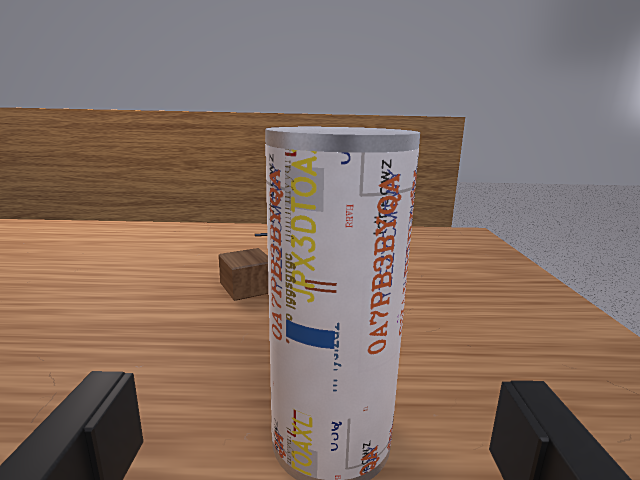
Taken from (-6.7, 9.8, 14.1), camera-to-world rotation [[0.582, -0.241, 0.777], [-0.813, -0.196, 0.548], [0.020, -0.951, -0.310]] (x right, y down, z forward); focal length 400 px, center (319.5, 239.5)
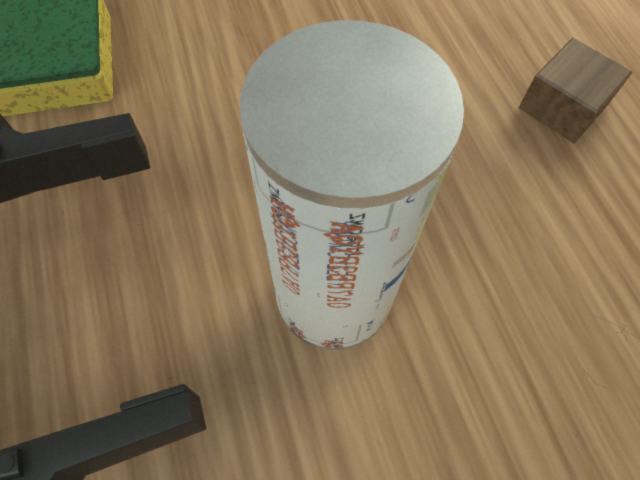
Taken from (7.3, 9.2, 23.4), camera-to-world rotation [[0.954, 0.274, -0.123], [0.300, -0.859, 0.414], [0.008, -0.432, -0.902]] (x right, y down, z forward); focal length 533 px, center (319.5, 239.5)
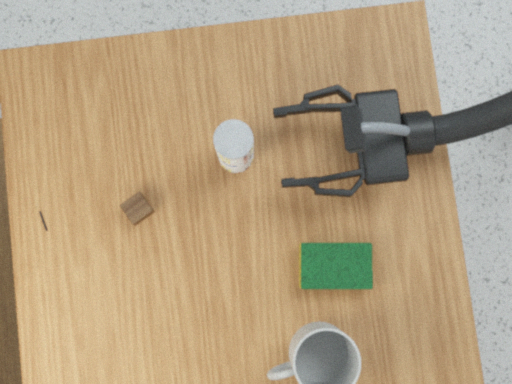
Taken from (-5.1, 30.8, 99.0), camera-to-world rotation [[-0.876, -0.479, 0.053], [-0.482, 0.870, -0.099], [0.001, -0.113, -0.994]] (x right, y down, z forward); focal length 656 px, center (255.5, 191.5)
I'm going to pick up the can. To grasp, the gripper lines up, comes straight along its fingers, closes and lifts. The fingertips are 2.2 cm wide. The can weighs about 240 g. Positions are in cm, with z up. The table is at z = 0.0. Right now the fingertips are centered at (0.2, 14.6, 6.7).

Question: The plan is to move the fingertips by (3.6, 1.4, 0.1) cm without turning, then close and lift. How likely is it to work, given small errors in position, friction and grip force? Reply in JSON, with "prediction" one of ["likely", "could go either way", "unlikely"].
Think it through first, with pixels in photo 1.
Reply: Open fingertips: (212, 328) and (476, 333)
Their height above the table: 6.8 cm
Way in: clear.
The fingers overlap it by 0.3 cm from their tips.
They meet a corner or a slope.
That's too steep for friction to hold.
Answer: {"prediction": "unlikely"}

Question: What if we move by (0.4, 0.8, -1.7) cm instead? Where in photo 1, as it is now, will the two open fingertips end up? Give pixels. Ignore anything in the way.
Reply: (143, 435) and (458, 442)

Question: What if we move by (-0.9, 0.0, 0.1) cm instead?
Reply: (104, 425) and (485, 434)

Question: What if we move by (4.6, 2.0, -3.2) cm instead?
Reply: (229, 386) and (457, 391)

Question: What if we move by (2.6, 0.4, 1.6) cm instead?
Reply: (206, 308) and (508, 315)
